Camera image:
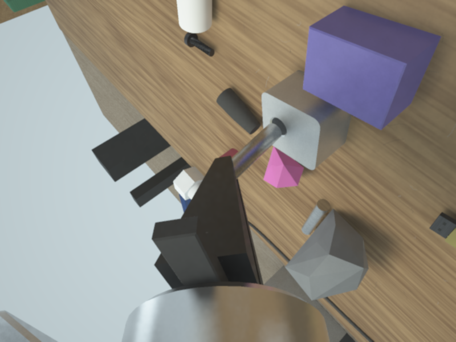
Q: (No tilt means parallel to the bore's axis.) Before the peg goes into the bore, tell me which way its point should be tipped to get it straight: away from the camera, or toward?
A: Toward

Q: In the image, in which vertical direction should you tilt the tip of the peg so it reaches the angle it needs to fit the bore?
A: Down
